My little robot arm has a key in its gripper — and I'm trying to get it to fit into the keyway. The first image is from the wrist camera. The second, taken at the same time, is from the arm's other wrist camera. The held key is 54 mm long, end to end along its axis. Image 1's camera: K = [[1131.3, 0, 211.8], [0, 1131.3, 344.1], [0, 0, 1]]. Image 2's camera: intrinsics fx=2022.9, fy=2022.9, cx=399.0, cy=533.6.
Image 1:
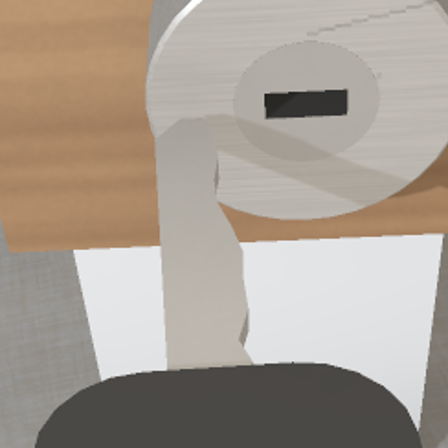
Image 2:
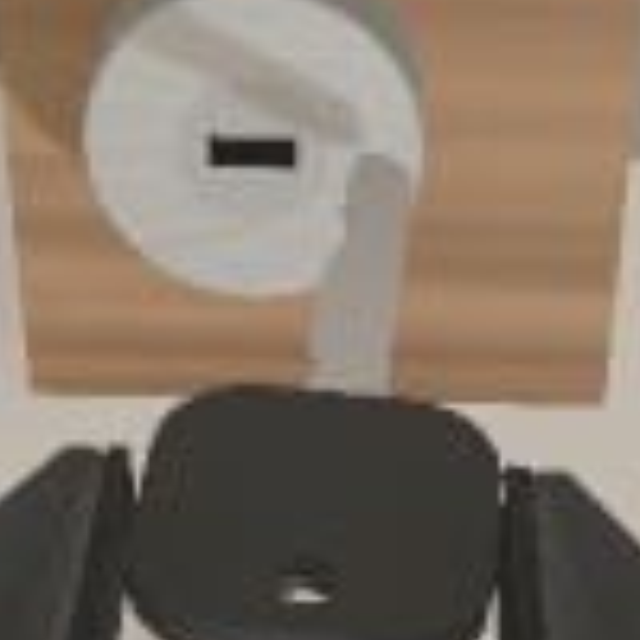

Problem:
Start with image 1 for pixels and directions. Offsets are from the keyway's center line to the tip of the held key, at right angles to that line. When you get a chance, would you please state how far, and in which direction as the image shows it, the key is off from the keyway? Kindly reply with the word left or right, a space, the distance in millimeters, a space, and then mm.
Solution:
left 9.7 mm
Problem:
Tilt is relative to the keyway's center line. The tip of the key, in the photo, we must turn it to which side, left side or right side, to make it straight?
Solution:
right
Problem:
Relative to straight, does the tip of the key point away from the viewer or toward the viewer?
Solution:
away
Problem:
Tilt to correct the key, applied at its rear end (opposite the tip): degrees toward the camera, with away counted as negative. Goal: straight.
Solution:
-6°
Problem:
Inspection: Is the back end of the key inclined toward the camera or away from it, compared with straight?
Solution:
The back end is inclined 6° toward the camera.
